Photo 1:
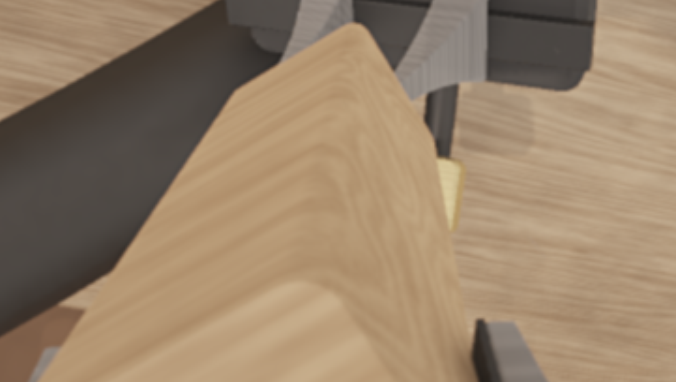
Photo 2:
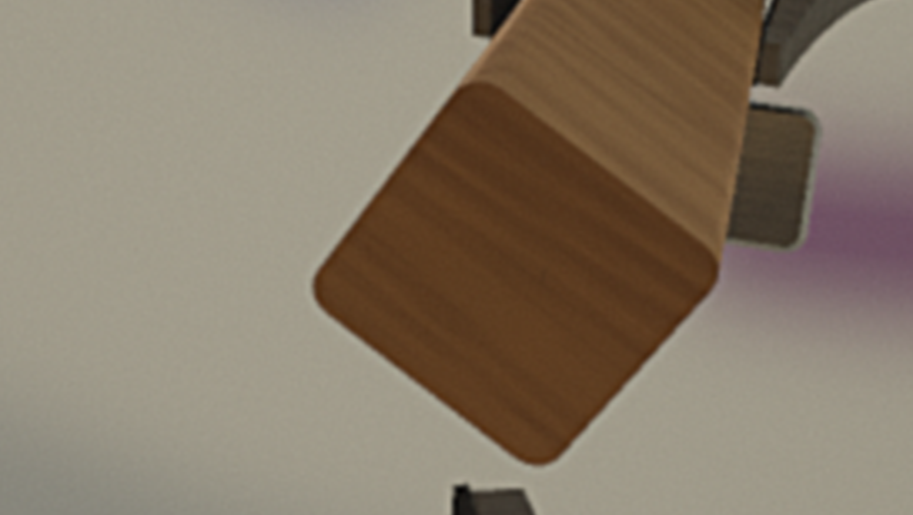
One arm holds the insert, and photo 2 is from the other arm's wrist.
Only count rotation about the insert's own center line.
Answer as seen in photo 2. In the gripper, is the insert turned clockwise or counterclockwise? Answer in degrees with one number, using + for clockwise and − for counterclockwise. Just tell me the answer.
31

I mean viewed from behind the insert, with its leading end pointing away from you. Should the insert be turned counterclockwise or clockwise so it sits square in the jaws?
Clockwise

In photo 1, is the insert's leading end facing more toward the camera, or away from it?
Away

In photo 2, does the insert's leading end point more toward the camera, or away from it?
Toward

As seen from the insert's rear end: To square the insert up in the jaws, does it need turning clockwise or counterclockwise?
Clockwise
